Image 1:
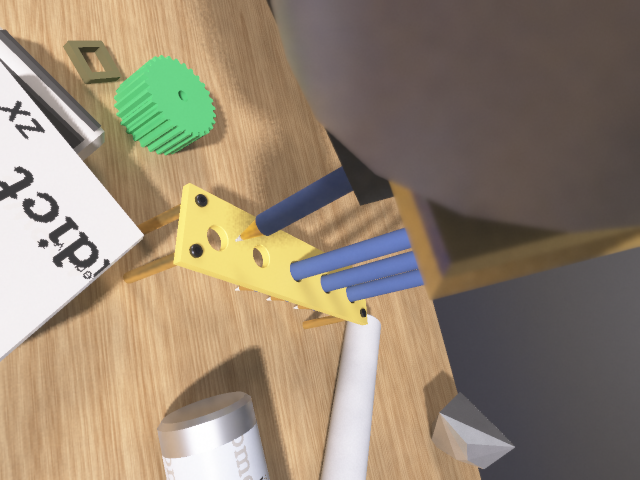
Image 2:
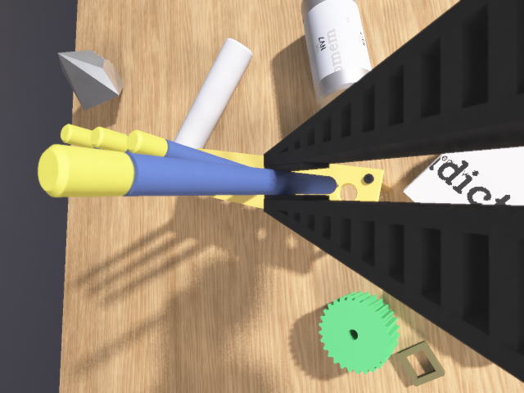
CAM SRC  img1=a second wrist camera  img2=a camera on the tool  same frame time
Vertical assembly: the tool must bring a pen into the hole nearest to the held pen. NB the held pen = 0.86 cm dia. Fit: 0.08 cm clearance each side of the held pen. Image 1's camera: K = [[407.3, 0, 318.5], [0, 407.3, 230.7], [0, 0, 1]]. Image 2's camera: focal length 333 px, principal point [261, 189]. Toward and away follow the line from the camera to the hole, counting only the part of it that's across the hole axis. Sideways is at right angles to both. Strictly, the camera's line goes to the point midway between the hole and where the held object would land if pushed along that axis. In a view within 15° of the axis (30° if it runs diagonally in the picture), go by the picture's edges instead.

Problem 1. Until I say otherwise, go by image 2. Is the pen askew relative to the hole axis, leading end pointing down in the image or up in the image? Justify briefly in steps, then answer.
Leading end at [338, 185]
50 mm back along its center line: [294, 183]
If it were straight, that would be at [294, 168]
The difference has a component of 14.2 px down in the image
At about 2.62 px/mm, that's 14.2 / 2.62 = 5.4 mm
Its rear end leans asin(5.4 / 50) = 6° that way, so its leading end points up in the image
So: up
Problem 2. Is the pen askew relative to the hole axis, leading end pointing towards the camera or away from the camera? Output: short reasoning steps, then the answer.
If it were straight, the pen would be seen about 21° from end-on
It's seen about 19° from end-on
Its rear end leans 21 - 19 = 2° towards the camera, so its leading end points away from the camera
So: away
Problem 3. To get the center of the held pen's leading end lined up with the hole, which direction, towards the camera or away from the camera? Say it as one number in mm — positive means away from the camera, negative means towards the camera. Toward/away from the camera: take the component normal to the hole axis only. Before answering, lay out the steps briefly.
Image 2: leading end at [338, 185], hole at [346, 193]
Image 1: leading end at [235, 240], hole at [218, 237]
Let g be the gap along the axis, d the offset away from image 2's camera, and s the offset downward in image 2
s ≈ -2.0 mm
In image 2 it looks 5.2 mm out along the axis: 0.33 g + 0.94 d + 0.02 s = 5.2
In image 1 it looks 5.6 mm out along the axis: 0.72 g + 0.47 d + 0.51 s = 5.6
Solving: g = 7.2 mm, d = 3.0 mm
So: -3.0
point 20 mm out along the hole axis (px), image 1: [255, 222]
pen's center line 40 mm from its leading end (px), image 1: [319, 194]
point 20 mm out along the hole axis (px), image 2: [333, 188]
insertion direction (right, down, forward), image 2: [0.53, 0.13, 0.84]
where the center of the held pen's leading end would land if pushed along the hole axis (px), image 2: [343, 187]
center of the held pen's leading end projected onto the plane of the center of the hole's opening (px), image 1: [222, 245]
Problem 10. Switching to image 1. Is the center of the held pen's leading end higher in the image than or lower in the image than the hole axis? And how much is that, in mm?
lower, 3.5 mm
